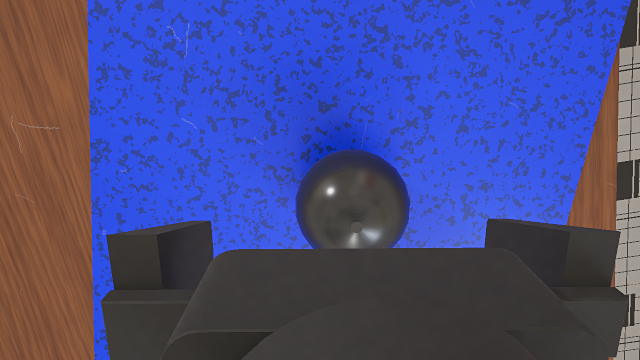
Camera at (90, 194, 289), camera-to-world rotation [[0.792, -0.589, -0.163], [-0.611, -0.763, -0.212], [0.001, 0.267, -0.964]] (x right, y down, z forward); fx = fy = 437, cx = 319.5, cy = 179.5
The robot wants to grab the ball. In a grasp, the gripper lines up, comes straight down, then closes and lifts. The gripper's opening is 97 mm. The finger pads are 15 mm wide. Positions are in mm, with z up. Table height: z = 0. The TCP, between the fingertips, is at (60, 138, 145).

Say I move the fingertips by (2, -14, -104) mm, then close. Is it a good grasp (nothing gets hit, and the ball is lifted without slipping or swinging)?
Yes

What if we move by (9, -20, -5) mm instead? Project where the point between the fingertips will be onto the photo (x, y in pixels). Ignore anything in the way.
(399, 258)

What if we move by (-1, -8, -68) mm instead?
(348, 197)
